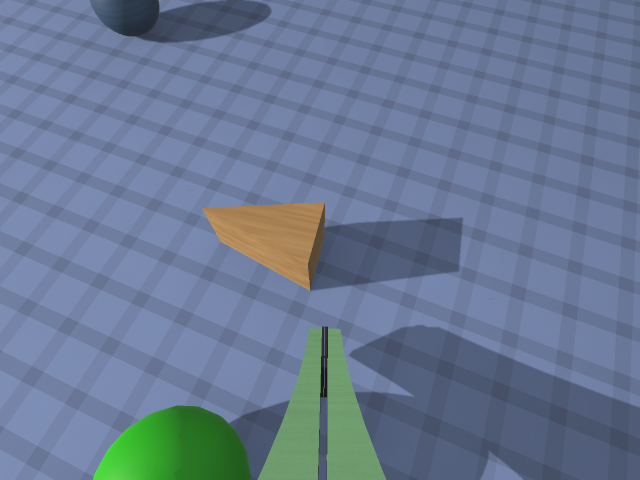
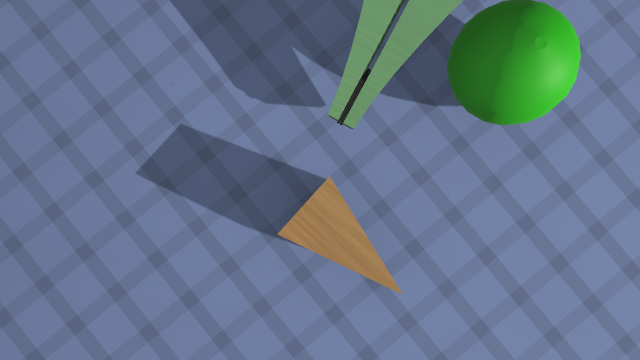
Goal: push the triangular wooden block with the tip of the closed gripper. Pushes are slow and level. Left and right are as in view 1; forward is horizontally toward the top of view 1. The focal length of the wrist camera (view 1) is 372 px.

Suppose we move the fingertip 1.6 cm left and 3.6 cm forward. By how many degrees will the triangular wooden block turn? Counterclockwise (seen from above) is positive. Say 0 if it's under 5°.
18

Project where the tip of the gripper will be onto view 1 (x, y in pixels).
(289, 263)

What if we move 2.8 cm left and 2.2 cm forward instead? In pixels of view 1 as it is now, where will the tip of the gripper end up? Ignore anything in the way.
(262, 291)
